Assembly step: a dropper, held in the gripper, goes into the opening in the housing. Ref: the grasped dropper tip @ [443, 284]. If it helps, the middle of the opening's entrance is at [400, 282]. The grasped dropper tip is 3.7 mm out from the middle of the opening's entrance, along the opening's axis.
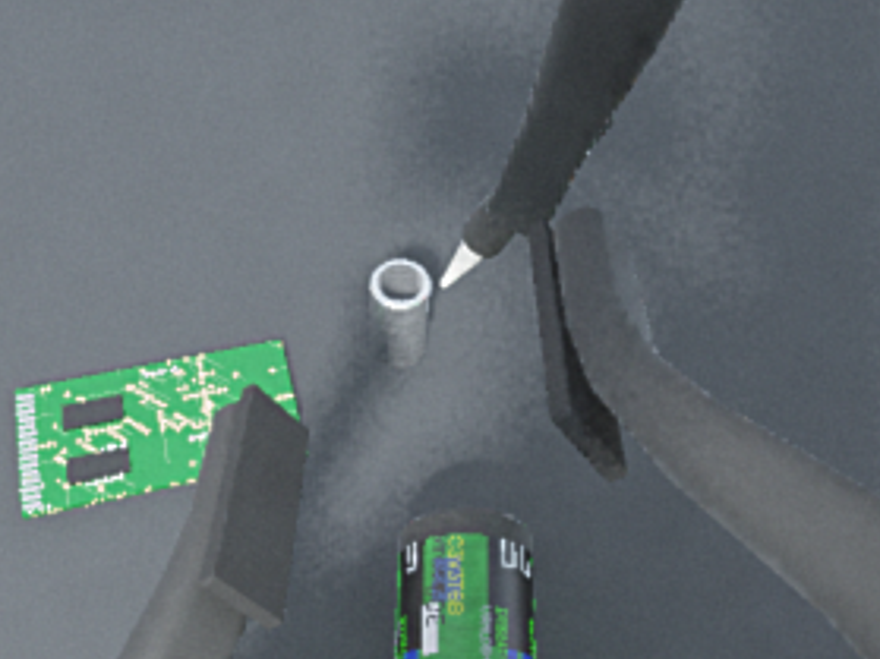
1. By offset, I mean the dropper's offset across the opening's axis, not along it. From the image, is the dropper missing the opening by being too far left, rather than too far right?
No
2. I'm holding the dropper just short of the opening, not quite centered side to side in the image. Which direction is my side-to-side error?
Rightward.
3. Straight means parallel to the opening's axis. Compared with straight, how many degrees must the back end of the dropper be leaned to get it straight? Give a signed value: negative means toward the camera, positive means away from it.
+7.1°
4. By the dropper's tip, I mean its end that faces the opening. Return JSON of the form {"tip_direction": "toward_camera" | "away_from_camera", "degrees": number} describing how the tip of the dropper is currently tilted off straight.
{"tip_direction": "away_from_camera", "degrees": 7.1}
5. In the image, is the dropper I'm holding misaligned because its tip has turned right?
No
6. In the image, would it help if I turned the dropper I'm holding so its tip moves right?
Yes
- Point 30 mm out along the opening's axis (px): [404, 193]
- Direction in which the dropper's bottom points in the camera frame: [-0.39, 0.37, 0.84]
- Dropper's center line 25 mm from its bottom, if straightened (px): [452, 210]
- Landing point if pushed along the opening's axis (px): [442, 293]
